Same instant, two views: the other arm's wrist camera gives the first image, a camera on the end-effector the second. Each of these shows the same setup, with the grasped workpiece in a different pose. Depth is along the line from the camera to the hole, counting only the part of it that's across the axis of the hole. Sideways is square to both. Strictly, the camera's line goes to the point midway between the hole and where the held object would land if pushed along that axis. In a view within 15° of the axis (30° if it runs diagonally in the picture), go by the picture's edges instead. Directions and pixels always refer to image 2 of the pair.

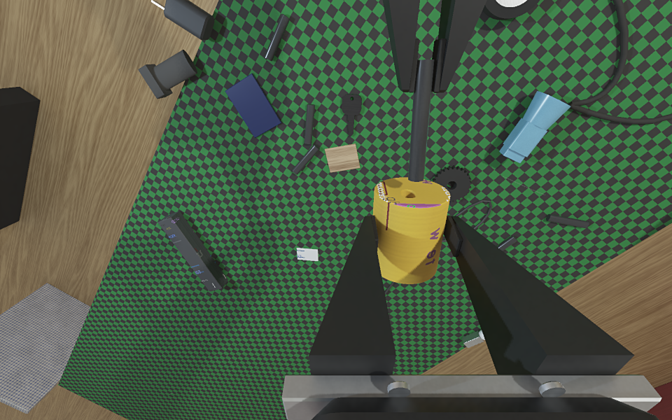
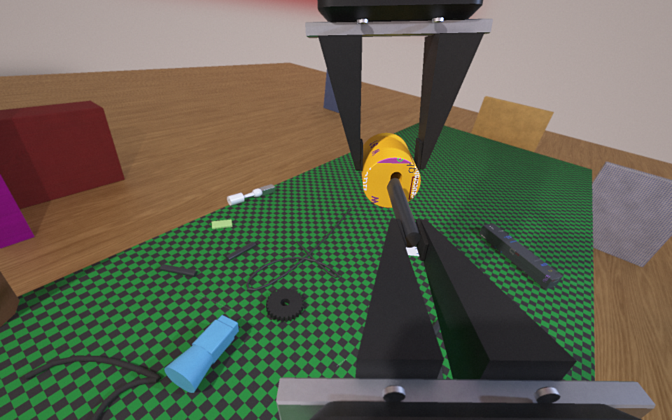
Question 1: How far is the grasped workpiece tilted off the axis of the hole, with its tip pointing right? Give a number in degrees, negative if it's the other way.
-1.4
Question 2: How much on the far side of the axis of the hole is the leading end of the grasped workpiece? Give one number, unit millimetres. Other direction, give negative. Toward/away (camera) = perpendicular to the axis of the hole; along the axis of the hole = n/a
-1
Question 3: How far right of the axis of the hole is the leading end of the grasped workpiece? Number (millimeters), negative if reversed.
-2
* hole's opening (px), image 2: (395, 179)
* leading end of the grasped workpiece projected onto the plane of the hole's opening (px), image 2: (391, 178)
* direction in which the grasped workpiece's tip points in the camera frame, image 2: [-0.04, -0.58, 0.81]

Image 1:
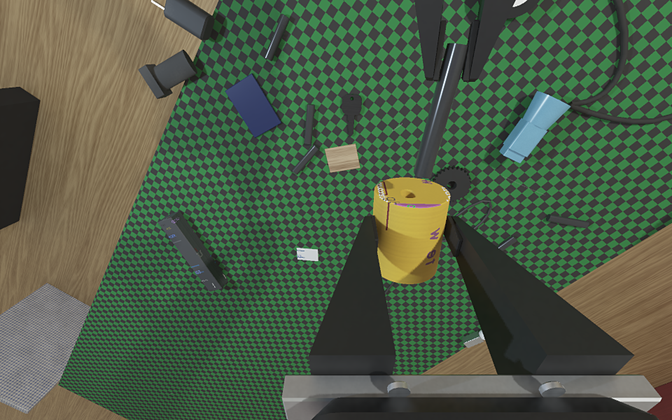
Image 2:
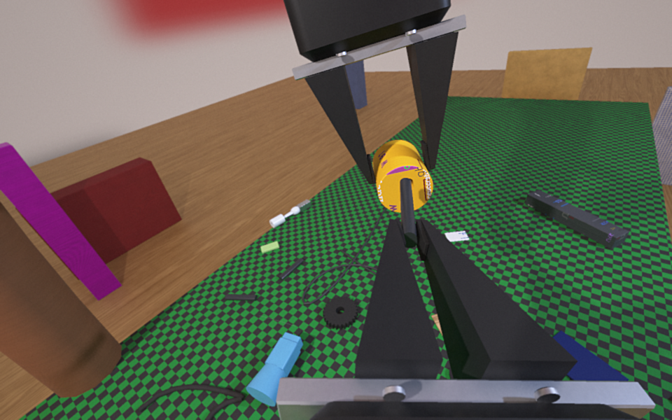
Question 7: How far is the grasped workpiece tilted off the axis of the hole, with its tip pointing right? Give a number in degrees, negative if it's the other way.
7.9
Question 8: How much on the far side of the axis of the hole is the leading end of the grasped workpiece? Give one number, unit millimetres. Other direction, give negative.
-8
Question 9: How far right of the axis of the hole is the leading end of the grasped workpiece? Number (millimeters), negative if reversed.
-1
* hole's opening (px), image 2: (408, 185)
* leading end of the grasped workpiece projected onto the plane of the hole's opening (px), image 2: (401, 174)
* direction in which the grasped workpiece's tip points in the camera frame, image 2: [0.13, -0.59, 0.80]

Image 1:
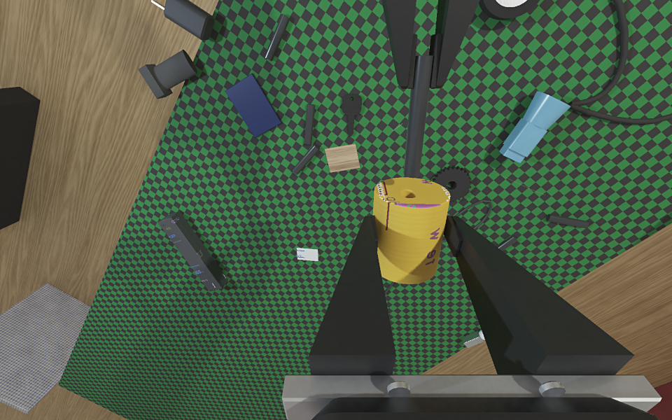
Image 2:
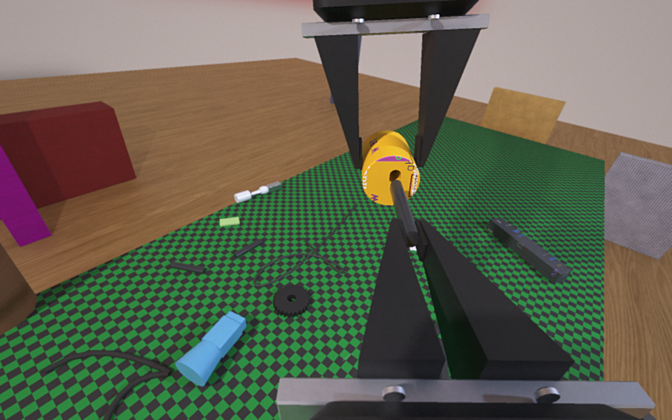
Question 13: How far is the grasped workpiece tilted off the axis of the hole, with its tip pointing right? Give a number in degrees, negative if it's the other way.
-1.2
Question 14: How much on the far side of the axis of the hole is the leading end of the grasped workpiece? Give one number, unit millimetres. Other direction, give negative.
1
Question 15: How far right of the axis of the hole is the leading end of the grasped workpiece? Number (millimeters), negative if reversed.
-1
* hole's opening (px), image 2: (395, 177)
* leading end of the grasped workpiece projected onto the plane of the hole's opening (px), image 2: (393, 179)
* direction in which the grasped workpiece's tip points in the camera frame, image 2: [0.00, -0.55, 0.83]

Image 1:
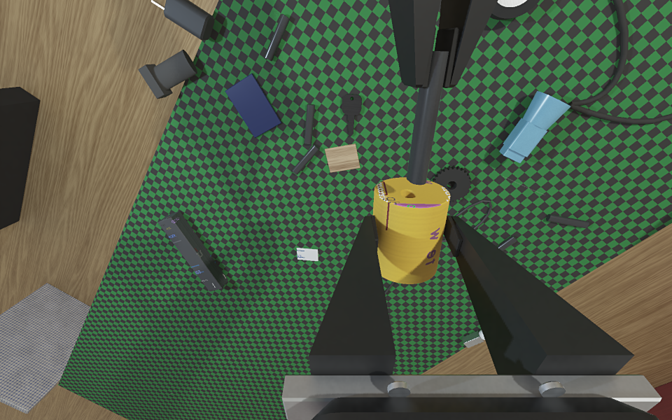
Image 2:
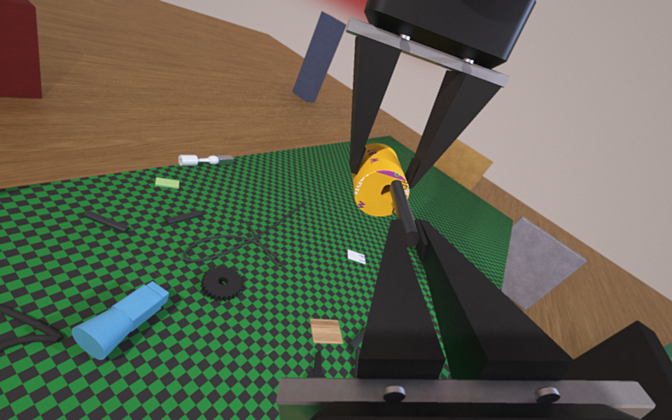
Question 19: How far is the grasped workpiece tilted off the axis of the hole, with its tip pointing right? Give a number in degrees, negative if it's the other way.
0.8
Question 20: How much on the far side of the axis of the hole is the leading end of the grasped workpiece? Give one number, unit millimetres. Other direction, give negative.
-7
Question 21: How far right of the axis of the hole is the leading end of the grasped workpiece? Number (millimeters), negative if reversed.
5
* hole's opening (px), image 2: (387, 191)
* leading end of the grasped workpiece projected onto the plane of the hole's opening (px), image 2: (392, 178)
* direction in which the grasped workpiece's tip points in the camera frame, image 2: [0.00, -0.55, 0.83]

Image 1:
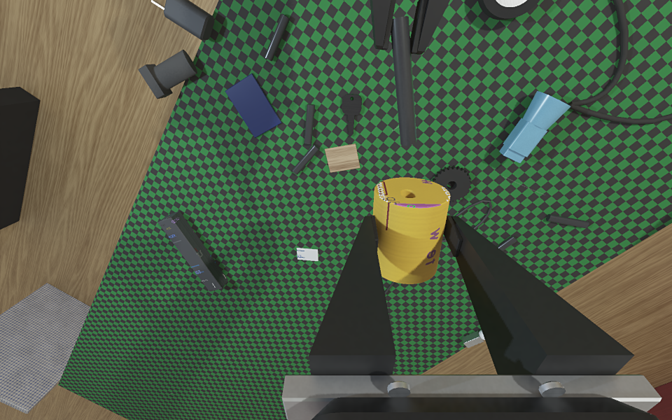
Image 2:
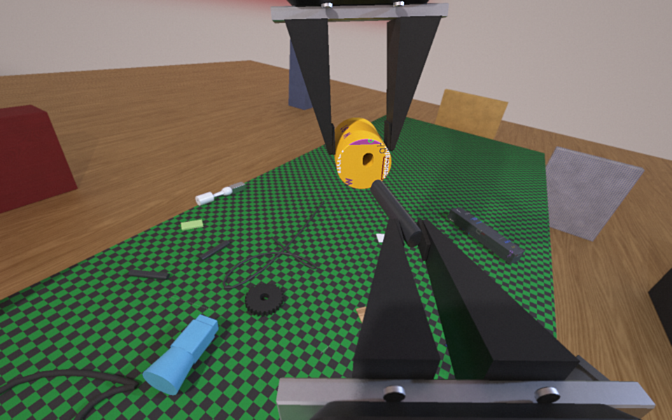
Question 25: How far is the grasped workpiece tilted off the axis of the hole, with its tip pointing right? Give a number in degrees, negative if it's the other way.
-8.9
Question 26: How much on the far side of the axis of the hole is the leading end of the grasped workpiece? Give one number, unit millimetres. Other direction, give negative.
6
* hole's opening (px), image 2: (368, 160)
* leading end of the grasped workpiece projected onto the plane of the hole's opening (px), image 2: (369, 169)
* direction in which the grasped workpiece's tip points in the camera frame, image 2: [-0.28, -0.55, 0.78]

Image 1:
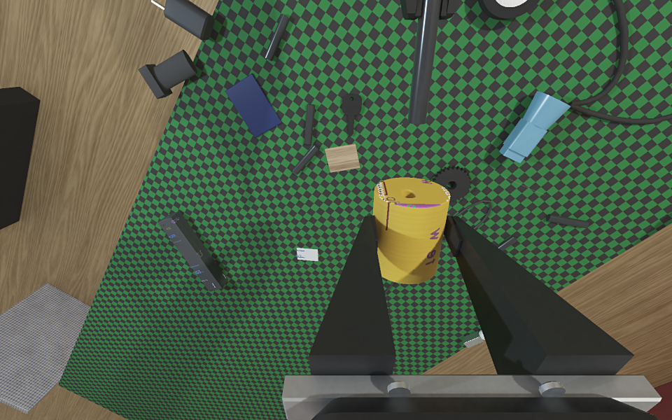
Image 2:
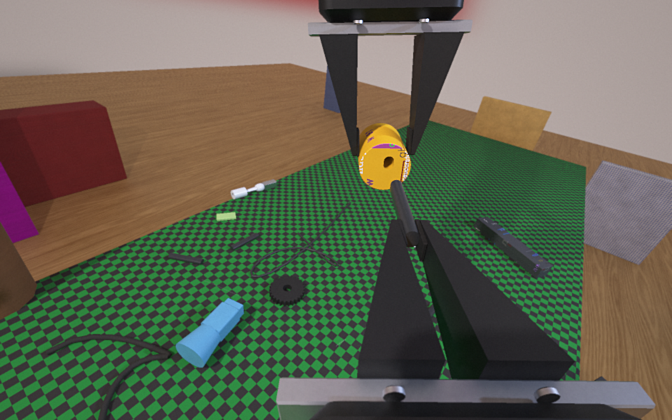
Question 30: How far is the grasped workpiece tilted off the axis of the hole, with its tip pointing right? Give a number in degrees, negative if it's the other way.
0.0
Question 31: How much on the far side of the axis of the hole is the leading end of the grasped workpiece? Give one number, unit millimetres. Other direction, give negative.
0
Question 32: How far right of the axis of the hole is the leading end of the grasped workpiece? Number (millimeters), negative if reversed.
0
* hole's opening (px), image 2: (388, 163)
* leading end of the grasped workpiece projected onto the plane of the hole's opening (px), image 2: (388, 163)
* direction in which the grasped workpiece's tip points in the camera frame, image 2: [0.00, -0.55, 0.83]
